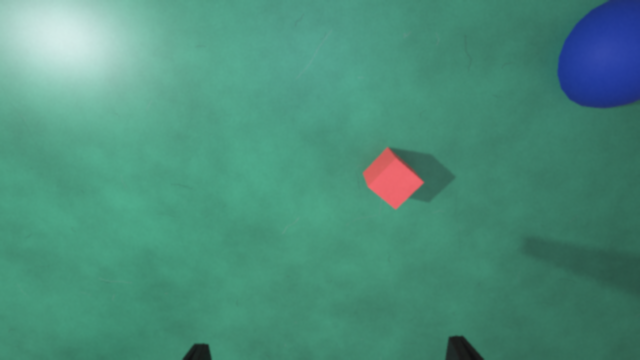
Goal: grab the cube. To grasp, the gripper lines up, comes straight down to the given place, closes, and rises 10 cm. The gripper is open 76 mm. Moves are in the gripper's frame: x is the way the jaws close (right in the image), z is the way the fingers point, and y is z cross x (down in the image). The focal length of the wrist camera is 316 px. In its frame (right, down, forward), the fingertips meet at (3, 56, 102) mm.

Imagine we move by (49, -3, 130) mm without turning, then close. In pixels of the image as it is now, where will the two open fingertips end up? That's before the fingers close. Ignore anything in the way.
(339, 187) and (447, 183)

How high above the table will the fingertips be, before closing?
18 mm

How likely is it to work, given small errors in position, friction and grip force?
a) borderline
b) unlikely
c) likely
c

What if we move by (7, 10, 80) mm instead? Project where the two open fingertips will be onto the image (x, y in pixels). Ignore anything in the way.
(270, 245) and (403, 241)

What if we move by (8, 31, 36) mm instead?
(263, 335) and (426, 330)
